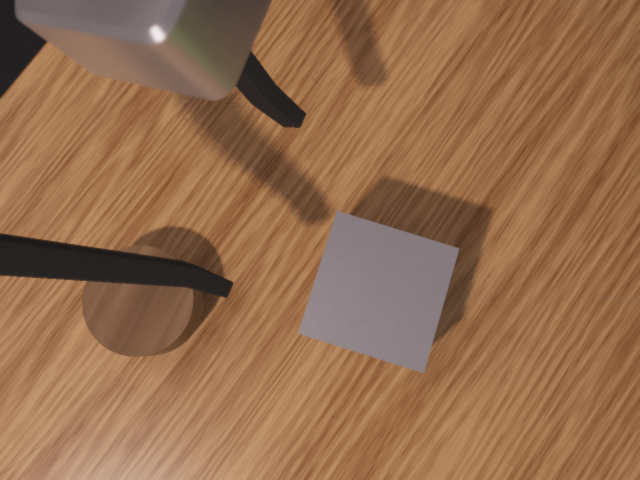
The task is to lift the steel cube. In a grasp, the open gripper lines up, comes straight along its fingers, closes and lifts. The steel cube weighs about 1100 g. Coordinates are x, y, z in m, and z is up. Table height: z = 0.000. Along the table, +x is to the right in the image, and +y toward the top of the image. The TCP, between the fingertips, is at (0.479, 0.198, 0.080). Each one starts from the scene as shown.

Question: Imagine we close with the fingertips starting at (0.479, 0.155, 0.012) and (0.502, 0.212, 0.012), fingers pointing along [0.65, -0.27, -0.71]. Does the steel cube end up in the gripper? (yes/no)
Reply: no

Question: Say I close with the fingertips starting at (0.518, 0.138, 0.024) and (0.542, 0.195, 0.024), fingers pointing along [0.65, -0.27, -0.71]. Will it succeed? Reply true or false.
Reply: true
